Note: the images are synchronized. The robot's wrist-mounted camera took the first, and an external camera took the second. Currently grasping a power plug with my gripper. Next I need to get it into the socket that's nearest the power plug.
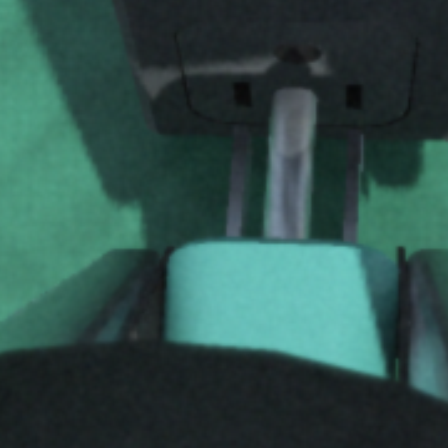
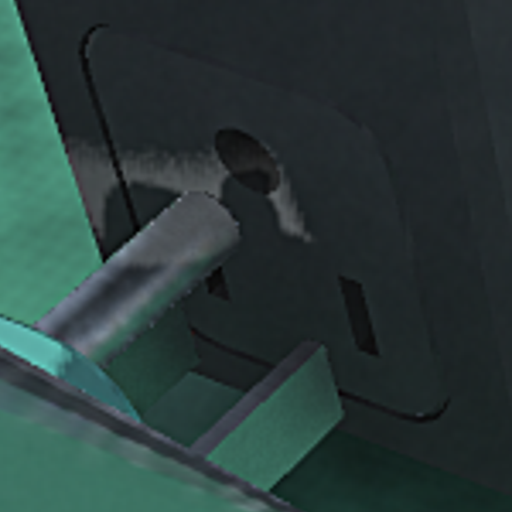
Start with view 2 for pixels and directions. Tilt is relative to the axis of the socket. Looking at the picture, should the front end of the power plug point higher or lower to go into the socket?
higher
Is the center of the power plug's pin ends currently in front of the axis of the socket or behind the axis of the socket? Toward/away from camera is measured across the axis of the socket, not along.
Behind
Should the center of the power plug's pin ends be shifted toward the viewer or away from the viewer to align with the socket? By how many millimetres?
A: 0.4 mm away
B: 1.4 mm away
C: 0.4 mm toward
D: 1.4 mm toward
D
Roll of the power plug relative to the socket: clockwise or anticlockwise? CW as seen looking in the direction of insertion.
Anticlockwise
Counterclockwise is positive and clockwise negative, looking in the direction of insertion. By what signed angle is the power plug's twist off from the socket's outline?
+2°
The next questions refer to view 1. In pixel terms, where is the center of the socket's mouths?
(298, 76)
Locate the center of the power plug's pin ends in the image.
(297, 116)
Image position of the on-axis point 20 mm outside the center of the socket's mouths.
(293, 249)
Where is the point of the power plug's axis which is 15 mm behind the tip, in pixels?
(289, 243)
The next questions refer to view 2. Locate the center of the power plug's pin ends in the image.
(237, 288)
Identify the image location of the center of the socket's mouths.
(267, 230)
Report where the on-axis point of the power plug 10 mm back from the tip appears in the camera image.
(138, 377)
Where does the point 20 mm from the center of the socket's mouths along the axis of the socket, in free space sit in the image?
(74, 419)
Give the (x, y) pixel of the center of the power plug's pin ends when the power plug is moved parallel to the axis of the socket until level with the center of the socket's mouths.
(273, 252)
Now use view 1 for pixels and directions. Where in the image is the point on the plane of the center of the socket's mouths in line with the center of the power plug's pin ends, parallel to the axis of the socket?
(298, 83)
